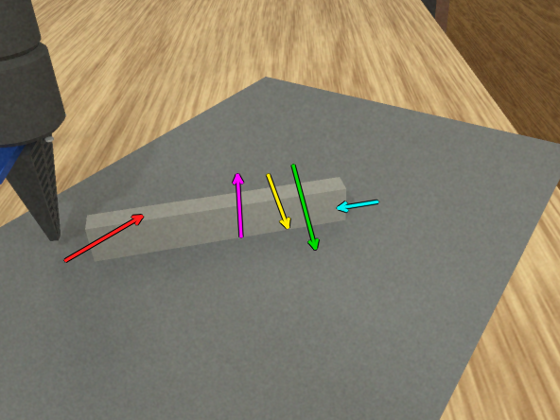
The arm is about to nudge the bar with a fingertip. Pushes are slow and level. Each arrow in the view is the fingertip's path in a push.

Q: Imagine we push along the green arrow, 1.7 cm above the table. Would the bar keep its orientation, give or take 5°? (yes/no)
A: no
